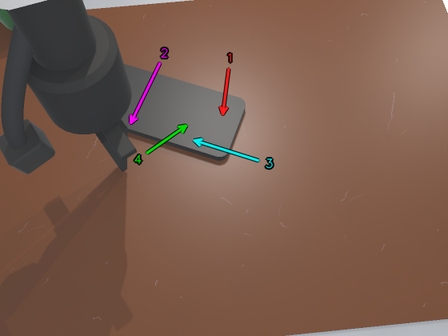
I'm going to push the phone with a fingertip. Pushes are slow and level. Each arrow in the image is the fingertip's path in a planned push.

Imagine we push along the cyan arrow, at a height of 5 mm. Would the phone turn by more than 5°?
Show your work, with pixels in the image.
The push goes from (258, 160) to (194, 140).
In the image, it goes mostly left.
The center of mass is at (168, 110).
The push's line passes below the center of mass.
Pushing left, below the center of mass, turns it clockwise.
Answer: Yes
